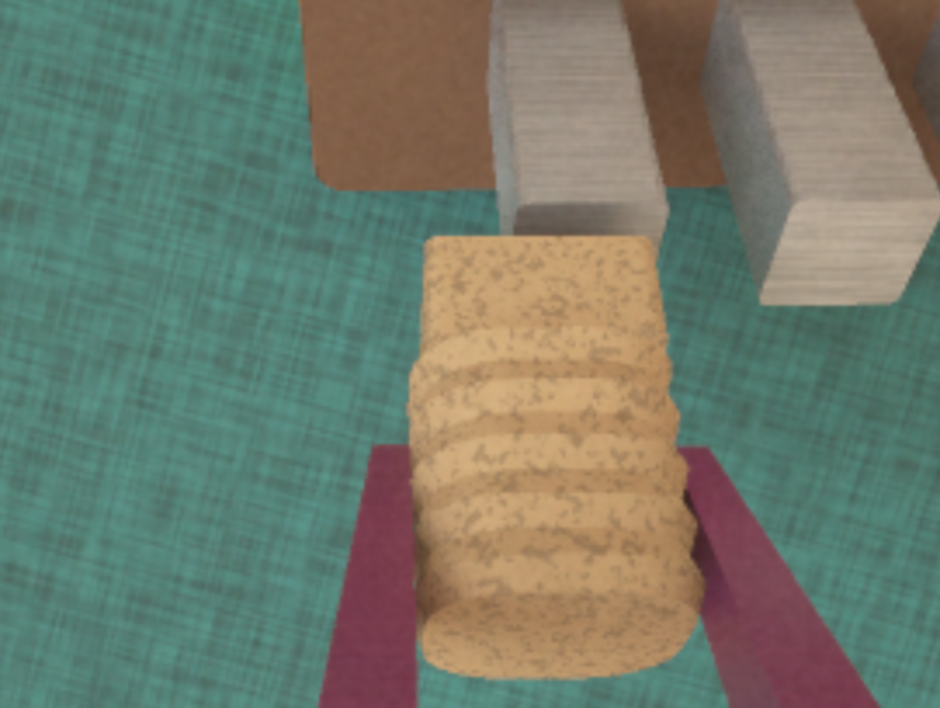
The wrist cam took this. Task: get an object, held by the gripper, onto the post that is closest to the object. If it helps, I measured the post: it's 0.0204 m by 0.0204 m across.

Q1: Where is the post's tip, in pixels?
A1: [584, 258]

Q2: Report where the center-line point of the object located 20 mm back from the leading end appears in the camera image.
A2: [538, 426]

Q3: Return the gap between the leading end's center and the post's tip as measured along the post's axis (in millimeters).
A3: 4.8

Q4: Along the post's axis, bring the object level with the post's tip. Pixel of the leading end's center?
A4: [525, 277]

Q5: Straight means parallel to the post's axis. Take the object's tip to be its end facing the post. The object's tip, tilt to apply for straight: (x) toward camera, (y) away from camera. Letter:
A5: y

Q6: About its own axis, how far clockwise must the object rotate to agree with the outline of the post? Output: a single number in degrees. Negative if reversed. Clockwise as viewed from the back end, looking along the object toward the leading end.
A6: -1.0

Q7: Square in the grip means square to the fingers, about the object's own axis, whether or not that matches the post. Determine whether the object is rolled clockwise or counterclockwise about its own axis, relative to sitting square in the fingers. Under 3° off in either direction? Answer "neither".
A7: neither

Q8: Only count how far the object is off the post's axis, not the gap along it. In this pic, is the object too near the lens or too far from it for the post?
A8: Too far

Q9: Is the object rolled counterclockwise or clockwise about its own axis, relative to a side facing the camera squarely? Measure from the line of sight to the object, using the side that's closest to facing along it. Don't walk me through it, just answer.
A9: clockwise
